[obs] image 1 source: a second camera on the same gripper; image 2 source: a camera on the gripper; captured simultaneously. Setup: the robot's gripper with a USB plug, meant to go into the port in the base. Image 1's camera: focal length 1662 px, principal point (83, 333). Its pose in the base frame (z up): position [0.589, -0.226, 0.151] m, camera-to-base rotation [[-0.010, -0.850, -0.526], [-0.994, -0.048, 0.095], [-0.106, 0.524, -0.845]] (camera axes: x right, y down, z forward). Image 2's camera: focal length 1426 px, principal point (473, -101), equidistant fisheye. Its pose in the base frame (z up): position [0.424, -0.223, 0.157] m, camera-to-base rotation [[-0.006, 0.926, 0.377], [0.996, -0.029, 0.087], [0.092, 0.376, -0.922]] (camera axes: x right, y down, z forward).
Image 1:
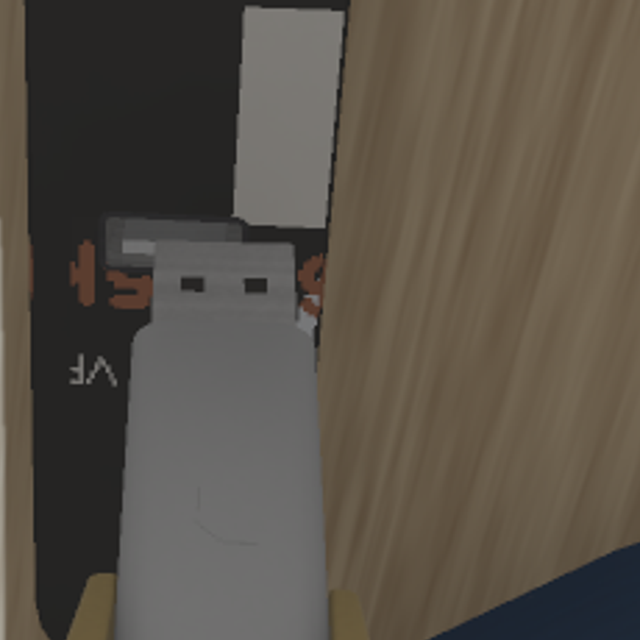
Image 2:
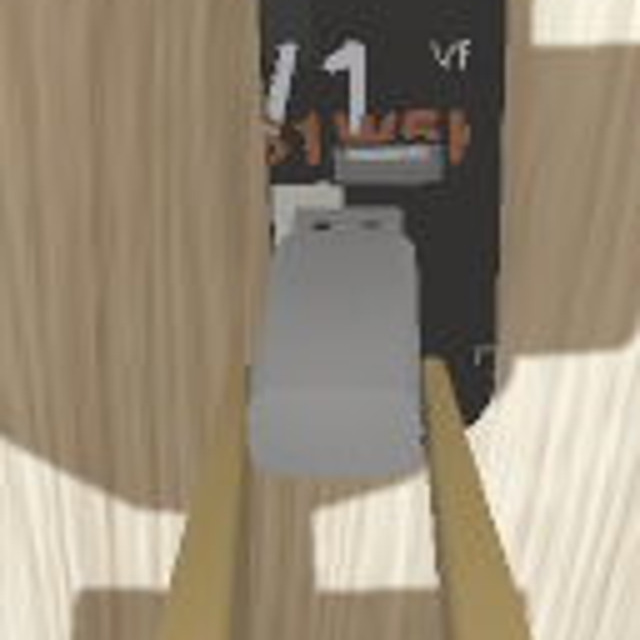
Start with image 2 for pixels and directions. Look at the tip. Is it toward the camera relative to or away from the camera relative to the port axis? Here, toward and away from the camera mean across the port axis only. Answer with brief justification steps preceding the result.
Image 2: tip at (348, 224), port at (387, 164)
Image 1: tip at (223, 259), port at (173, 244)
Let g be the gap along the axis, d the offset away from image 2's camera, and s the offset to the right in image 2
s ≈ -4.9 mm
In image 2 it looks 6.6 mm out along the axis: 0.54 g + 0.84 d + 0.02 s = 6.6
In image 1 it looks 0.8 mm out along the axis: 0.48 g - 0.87 d + 0.09 s = 0.8
Solving: g = 7.9 mm, d = 2.9 mm
Final answer: Away
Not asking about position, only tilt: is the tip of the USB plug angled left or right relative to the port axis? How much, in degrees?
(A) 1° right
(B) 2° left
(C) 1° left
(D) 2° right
D
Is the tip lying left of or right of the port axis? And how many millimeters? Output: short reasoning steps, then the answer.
Tip at (348, 224), port at (387, 164)
Gap along the axis ≈ 7.8 mm
Pushed straight in, it lands at (347, 186)
Its miss has a component of 41.2 px left
Scale that way ≈ 8.49 px/mm
Offset = 41.2 / 8.49 = 4.9 mm
Final answer: Left, 4.9 mm
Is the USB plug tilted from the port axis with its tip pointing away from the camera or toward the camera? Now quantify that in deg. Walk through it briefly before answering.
If it were straight, the USB plug would be seen about 35° from end-on
It's seen about 23° from end-on
Its back end leans 35 - 23 = 12° toward the camera, so its tip points away from the camera
Final answer: Away, 12°
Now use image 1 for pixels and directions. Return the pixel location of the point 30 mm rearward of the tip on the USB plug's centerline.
(221, 527)
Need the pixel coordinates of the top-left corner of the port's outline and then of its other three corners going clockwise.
(105, 216), (242, 223), (239, 272), (105, 265)
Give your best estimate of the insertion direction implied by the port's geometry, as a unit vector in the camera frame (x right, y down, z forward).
[0.11, -0.52, 0.84]
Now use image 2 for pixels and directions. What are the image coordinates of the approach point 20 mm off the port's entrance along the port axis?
(395, 265)
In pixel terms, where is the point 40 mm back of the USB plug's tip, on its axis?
(336, 397)
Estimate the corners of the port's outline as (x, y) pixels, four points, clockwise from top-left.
(333, 147), (441, 144), (441, 180), (334, 183)
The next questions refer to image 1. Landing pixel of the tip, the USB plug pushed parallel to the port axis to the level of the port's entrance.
(226, 218)
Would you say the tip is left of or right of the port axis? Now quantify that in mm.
Right, 4.6 mm
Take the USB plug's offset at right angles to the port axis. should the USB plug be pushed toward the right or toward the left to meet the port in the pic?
toward the left
